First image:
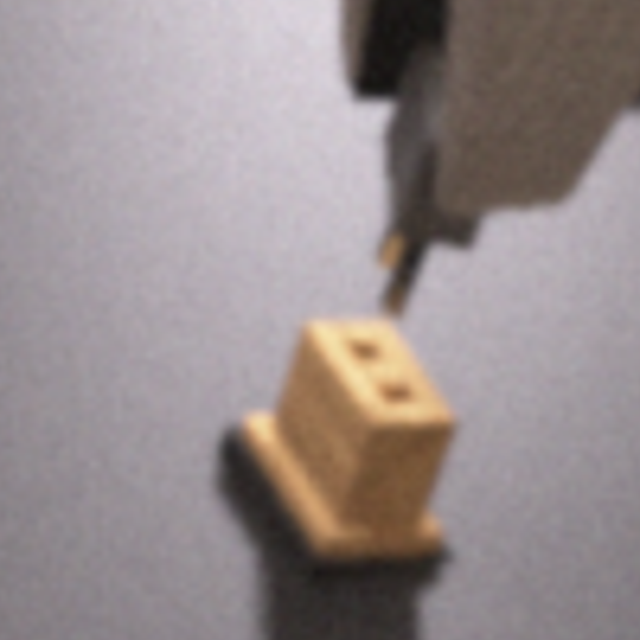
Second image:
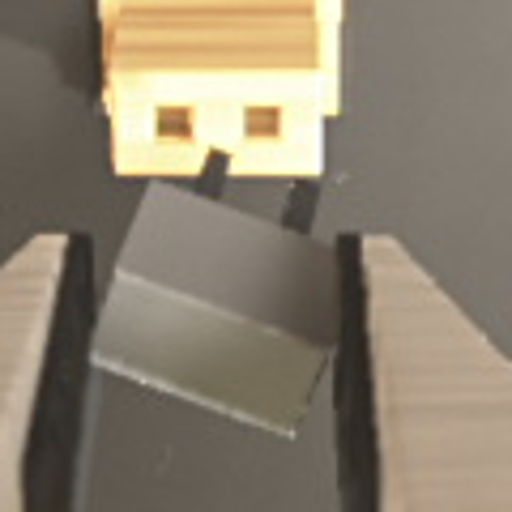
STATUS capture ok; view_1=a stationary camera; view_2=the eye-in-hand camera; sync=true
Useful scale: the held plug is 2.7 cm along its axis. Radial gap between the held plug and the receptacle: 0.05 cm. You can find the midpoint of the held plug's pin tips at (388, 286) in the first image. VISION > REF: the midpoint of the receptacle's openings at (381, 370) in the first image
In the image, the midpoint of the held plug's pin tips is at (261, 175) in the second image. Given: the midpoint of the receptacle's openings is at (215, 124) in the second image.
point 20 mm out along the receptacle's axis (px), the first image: (433, 219)
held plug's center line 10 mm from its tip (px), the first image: (415, 218)
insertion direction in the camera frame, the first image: [-0.23, 0.79, 0.56]
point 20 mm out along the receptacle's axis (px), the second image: (209, 251)
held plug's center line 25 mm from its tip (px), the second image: (209, 340)
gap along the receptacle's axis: 8.5 mm
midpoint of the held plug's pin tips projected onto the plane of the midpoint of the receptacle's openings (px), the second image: (261, 125)
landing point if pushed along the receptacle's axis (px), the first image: (367, 349)

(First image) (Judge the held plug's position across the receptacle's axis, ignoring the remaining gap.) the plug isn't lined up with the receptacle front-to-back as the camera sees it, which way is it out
back, away from the camera

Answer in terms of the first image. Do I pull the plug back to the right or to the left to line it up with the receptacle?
right

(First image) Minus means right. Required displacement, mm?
-2.3 mm

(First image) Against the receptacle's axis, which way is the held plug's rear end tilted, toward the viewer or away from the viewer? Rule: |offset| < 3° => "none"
toward

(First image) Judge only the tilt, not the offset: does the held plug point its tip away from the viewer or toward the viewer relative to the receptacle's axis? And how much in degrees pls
away, 9°

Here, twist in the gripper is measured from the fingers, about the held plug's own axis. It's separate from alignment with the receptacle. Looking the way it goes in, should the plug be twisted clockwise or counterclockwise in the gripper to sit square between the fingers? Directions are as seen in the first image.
It should be twisted counterclockwise in the gripper.

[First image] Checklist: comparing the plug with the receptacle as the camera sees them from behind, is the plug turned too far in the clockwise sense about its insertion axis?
Yes

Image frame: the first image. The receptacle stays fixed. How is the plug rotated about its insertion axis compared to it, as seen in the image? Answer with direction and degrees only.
clockwise 19 degrees
